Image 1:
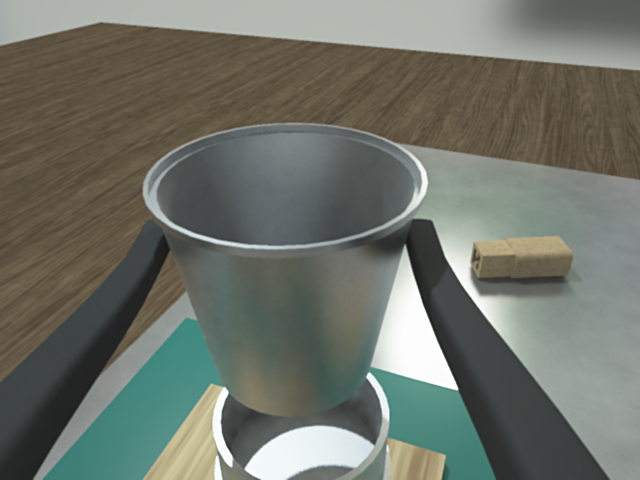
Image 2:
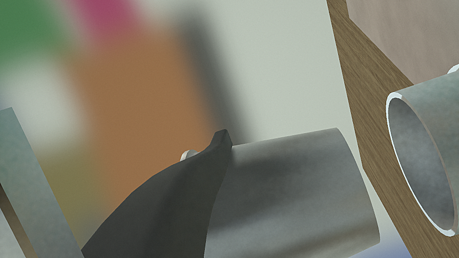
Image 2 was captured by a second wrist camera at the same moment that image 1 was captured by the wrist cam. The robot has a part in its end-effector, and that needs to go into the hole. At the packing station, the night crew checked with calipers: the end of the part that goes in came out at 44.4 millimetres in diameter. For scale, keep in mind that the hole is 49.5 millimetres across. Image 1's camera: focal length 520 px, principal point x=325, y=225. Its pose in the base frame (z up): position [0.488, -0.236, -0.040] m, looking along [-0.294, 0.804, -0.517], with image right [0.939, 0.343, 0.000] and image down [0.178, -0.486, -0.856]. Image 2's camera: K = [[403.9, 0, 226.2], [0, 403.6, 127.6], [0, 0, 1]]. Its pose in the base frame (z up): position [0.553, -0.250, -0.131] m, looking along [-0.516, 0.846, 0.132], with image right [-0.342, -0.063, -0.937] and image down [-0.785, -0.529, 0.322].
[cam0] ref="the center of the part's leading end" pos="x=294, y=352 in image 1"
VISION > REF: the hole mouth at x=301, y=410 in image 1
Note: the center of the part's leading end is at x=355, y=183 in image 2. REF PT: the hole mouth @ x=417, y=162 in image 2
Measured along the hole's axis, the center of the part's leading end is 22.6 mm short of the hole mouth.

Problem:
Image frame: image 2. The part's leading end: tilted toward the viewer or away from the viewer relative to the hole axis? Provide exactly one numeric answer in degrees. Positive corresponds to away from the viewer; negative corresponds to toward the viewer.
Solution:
0

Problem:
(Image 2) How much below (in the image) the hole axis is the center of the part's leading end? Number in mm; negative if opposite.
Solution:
0.7

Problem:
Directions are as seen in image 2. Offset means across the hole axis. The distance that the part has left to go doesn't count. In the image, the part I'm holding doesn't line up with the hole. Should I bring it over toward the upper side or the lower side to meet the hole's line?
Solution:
upper

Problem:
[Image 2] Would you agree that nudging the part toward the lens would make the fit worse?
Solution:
No
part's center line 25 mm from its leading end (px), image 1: x=291, y=283
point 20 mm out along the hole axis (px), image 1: x=300, y=363
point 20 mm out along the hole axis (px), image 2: x=362, y=179
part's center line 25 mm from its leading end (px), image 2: x=291, y=203
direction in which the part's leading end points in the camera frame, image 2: [0.94, -0.32, -0.13]
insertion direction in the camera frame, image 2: [0.94, -0.32, -0.13]
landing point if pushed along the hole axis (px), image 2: x=416, y=164
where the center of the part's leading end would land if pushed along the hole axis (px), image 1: x=296, y=405
